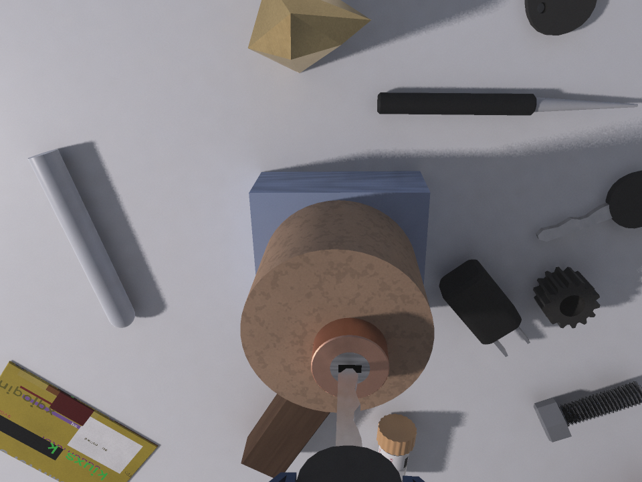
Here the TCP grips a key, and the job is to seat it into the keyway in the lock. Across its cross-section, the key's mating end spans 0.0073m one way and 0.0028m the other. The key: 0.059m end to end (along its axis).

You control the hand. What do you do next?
It's lined up and straight, so slide it straight in.
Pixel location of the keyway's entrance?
(349, 368)
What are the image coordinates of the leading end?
(349, 371)
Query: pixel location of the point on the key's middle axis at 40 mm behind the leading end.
(349, 473)
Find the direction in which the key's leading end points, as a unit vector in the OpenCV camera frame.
[0.05, -0.40, 0.91]
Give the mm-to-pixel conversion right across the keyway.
3.0
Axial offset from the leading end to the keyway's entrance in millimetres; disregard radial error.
1.6 mm
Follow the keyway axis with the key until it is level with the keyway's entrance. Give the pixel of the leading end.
(349, 368)
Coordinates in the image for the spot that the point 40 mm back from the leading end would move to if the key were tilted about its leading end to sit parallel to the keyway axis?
(349, 473)
